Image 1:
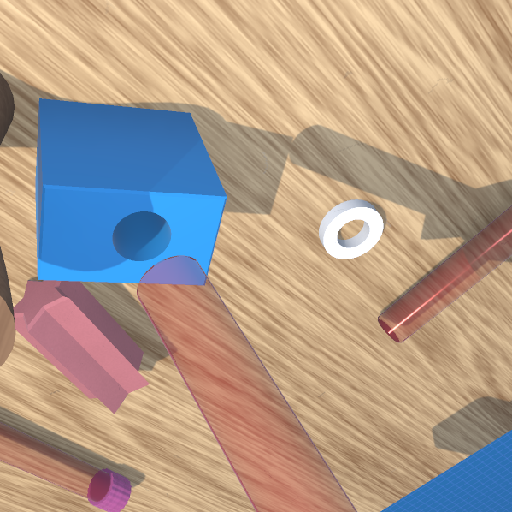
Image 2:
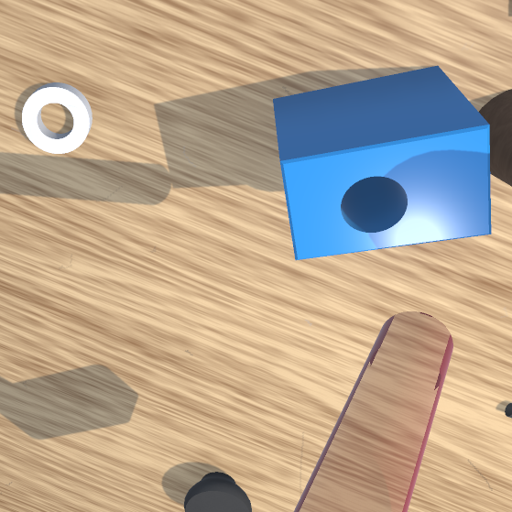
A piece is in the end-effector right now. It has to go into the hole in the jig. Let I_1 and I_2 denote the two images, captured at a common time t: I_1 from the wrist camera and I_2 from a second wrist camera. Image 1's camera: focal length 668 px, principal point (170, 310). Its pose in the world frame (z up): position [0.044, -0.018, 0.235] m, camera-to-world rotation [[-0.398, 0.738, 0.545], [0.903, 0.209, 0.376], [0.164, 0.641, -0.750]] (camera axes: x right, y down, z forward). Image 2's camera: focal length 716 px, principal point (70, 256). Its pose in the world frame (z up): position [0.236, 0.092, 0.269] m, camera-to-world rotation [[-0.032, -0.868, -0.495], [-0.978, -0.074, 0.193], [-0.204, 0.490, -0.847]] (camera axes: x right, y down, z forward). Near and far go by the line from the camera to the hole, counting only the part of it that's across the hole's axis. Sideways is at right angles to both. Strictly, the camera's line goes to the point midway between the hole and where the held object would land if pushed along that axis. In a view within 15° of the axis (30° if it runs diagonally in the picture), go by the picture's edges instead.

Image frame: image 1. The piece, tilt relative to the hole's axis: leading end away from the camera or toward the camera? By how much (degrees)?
17° toward

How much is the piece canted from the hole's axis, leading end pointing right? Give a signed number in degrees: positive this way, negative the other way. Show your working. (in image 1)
Leading end at (166, 278)
50 mm back along its center line: (272, 455)
If it were straight, that would be at (210, 442)
The difference has a component of 61.0 px right
At about 5.17 px/mm, that's 61.0 / 5.17 = 11.8 mm
Its back end leans asin(11.8 / 50) = 14° that way, so its leading end points left
Answer: -14

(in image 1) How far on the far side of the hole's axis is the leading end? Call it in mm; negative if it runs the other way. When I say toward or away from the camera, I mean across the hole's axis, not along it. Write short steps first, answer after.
Image 1: leading end at (166, 278), hole at (141, 237)
Image 2: leading end at (416, 340), hole at (373, 205)
Let g be the gap along the axis, d the offset away from image 1's camera, and s the offset to the right in image 1
s ≈ 3.9 mm
In image 1 it looks 10.9 mm out along the axis: 0.57 g + 0.82 d - 0.01 s = 10.9
In image 2 it looks 35.4 mm out along the axis: 0.45 g - 0.88 d + 0.13 s = 35.4
Solving: g = 43.9 mm, d = -17.2 mm
Answer: -17.2

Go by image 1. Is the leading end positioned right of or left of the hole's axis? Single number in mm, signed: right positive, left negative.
+3.9
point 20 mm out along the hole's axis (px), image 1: (151, 276)
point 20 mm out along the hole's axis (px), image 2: (385, 237)
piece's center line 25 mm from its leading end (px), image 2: (397, 389)
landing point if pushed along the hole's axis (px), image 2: (386, 255)
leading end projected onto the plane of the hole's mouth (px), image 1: (142, 186)

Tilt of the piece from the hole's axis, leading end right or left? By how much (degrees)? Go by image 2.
16° right
